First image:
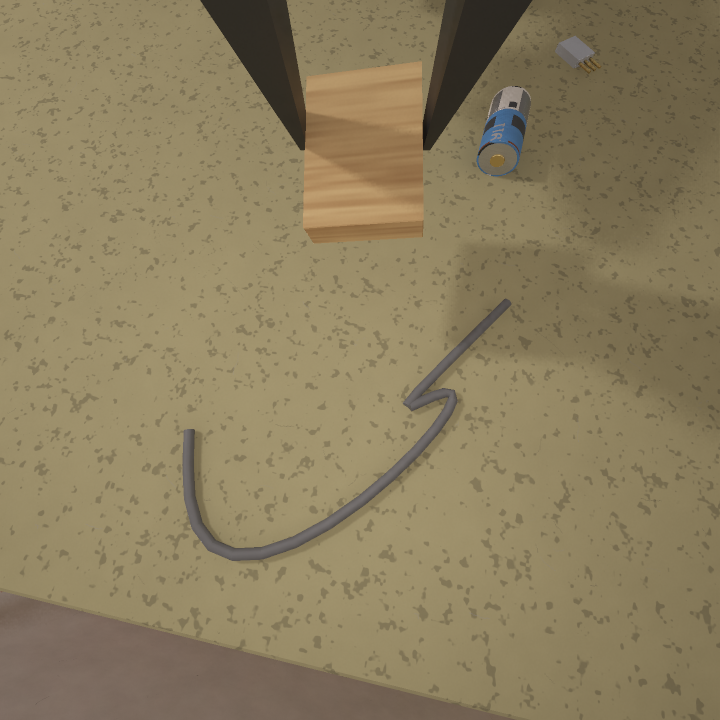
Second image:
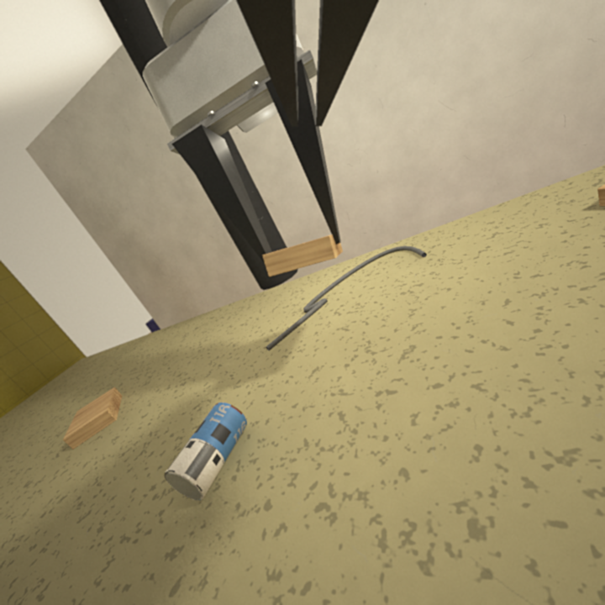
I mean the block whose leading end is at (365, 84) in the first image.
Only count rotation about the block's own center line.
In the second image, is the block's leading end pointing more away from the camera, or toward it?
Toward

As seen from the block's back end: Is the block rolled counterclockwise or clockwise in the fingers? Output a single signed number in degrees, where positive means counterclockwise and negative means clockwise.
8.2
